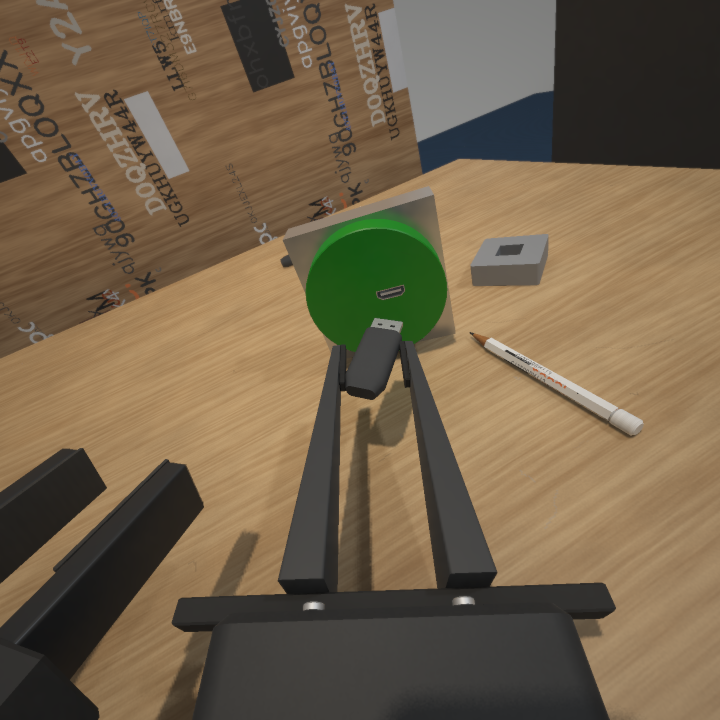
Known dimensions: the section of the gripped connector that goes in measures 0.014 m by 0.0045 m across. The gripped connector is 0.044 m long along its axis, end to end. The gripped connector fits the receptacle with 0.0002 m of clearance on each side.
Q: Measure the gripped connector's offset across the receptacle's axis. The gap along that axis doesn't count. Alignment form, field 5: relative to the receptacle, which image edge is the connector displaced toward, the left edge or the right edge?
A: Left edge

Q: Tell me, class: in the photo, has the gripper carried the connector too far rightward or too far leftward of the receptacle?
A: It has carried it too far leftward.

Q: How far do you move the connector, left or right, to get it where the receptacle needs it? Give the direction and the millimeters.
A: 2.7 mm right

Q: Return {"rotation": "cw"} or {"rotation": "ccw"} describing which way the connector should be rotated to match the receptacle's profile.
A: {"rotation": "ccw"}

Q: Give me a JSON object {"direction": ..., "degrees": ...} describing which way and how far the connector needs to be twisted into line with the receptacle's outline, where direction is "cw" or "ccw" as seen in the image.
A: {"direction": "ccw", "degrees": 12}

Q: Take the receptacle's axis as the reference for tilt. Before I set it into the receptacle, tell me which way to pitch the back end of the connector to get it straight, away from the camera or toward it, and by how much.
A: Toward the camera by 8°

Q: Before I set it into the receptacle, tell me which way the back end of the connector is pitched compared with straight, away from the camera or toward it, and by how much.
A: Away from the camera by 8°

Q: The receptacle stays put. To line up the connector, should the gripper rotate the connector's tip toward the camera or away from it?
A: Rotate the tip 8° away from the camera.

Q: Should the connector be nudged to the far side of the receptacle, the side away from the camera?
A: No

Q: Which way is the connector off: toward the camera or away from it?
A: Away from the camera, 3.0 mm.

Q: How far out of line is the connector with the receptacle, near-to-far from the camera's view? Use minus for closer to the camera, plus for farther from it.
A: +3.0 mm

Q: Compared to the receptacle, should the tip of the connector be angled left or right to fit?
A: Left.

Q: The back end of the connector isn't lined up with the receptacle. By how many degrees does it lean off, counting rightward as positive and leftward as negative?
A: -19°
